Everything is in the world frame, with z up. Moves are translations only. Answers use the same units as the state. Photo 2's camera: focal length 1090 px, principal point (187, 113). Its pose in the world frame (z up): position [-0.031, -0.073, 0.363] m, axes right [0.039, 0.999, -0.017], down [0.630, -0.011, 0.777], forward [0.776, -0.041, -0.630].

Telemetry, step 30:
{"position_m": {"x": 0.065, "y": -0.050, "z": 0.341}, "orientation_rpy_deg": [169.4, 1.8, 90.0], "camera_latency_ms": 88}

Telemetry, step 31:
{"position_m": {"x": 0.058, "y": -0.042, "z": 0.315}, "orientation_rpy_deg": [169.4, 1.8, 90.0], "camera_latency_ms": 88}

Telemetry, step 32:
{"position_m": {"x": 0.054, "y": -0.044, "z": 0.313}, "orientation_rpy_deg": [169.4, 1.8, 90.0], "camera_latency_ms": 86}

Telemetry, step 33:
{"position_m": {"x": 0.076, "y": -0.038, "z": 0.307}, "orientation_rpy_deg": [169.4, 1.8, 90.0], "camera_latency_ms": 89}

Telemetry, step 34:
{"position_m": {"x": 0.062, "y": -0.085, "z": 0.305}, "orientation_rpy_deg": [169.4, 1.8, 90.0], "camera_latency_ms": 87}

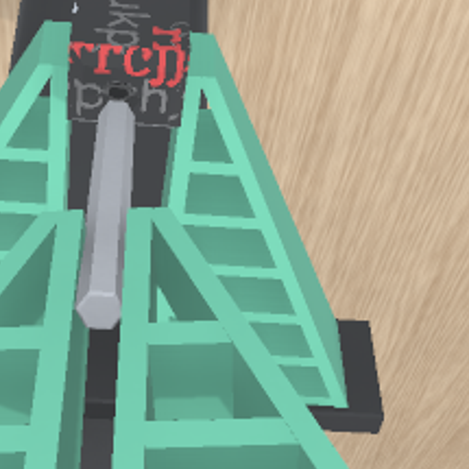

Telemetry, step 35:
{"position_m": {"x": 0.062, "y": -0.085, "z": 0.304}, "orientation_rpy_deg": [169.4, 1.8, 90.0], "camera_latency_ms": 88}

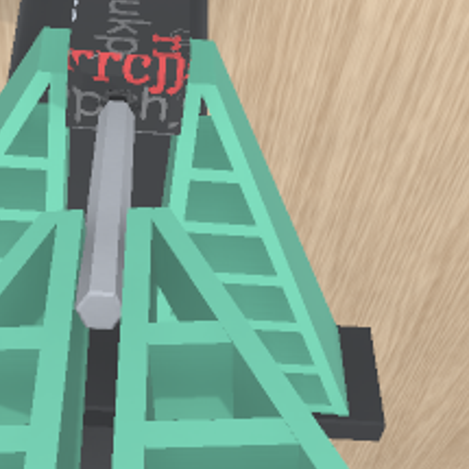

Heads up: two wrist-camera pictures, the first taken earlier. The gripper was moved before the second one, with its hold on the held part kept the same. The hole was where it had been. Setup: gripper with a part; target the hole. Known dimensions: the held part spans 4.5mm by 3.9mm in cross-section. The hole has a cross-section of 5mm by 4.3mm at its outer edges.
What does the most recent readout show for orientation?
[169.4, 1.8, 90.0]

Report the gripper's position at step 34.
{"x": 0.062, "y": -0.085, "z": 0.305}
